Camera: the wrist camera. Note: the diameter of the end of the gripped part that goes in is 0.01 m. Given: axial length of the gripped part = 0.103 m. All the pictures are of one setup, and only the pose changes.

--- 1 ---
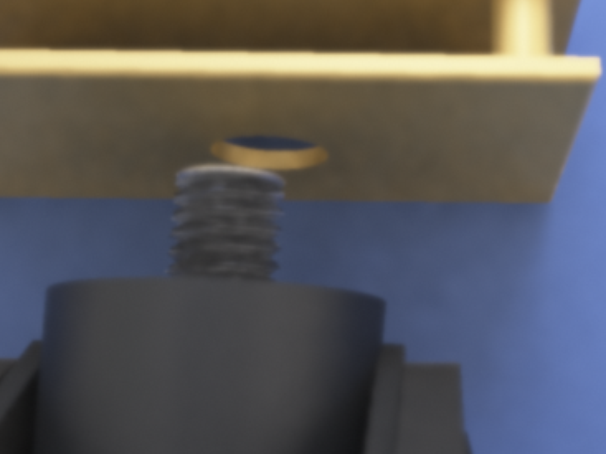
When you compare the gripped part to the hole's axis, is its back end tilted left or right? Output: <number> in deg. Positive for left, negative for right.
0

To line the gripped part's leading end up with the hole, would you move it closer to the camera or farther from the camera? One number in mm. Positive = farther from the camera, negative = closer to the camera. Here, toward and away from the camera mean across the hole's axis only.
+2.1

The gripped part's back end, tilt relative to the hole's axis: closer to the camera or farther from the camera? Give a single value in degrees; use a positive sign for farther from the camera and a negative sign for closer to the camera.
+3
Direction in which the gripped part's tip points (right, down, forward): [0.02, -0.95, 0.32]

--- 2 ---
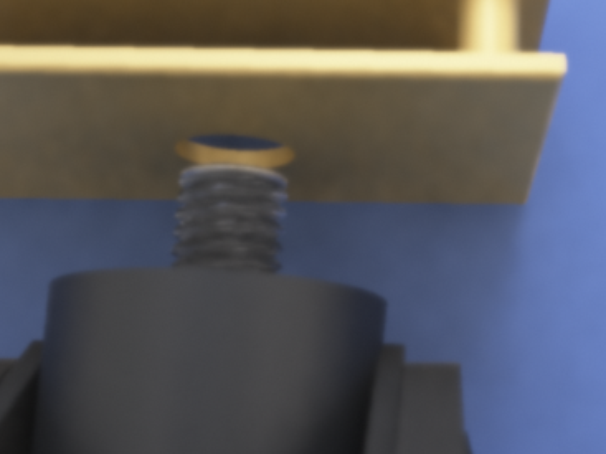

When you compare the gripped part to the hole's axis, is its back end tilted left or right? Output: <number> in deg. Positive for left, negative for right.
+1

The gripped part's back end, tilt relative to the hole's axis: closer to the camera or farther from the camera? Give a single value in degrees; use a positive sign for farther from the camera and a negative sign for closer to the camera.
+1
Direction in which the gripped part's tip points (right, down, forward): [0.03, -0.93, 0.36]
